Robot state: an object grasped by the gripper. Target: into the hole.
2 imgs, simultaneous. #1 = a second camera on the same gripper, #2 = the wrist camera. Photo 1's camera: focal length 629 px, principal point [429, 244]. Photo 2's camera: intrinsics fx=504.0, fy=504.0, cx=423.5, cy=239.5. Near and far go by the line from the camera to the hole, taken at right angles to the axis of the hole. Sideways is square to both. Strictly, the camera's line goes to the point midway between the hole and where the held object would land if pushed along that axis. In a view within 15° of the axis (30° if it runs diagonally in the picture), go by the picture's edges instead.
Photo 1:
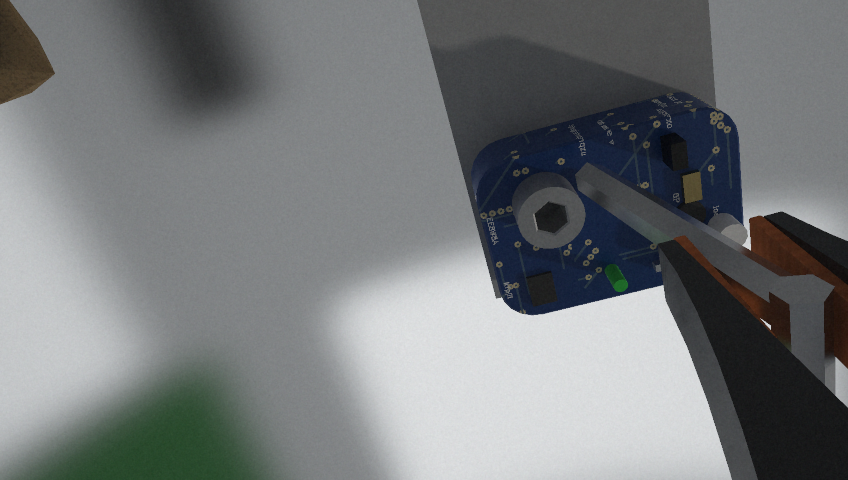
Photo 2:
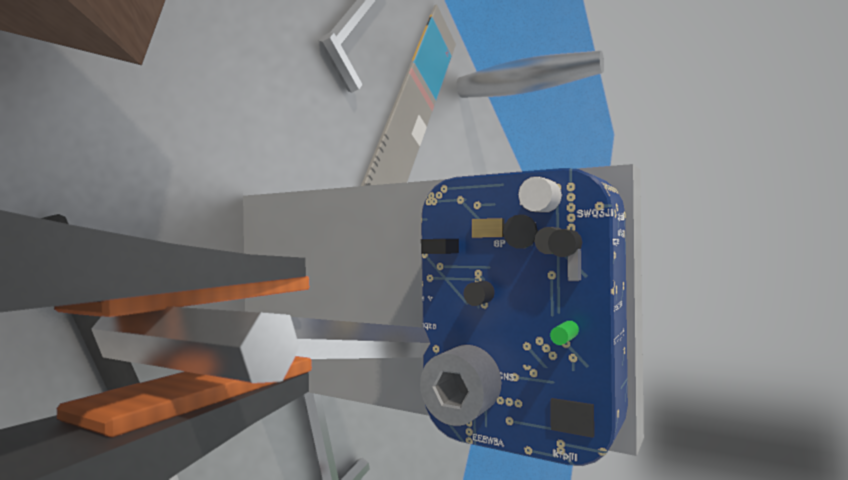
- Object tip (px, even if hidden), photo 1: [589, 176]
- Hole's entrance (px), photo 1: [551, 218]
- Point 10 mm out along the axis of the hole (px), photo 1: [560, 236]
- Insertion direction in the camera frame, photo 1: [-0.02, -0.44, 0.90]
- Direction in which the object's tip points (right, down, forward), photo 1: [-0.21, -0.38, 0.90]
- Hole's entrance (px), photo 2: [450, 389]
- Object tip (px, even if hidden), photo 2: [416, 341]
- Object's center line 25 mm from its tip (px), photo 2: [347, 339]
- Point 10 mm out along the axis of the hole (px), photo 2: [428, 402]
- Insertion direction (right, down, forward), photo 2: [0.51, -0.01, 0.86]
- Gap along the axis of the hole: 0.7 mm
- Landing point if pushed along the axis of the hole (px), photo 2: [418, 341]
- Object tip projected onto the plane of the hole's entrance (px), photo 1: [588, 175]

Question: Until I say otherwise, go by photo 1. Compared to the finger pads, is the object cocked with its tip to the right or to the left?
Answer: Left

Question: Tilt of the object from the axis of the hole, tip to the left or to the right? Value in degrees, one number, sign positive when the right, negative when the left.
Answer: -11.1

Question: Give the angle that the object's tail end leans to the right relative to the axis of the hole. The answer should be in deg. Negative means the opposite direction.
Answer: 11.1

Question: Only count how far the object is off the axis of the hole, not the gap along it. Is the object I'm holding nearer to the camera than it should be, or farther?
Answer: It's nearer than it should be.

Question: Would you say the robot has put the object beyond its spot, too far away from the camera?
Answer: No

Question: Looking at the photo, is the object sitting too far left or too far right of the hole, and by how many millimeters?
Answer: Too far right, 12.0 mm
